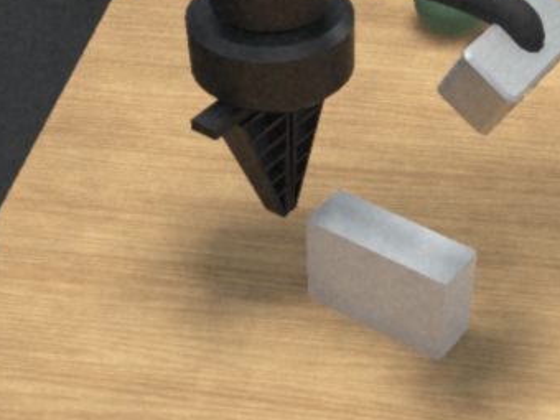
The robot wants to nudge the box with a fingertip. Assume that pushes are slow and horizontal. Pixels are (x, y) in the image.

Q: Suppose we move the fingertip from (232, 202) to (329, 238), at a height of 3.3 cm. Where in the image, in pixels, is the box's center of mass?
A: (389, 275)

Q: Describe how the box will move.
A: It slides along with almost no turn.
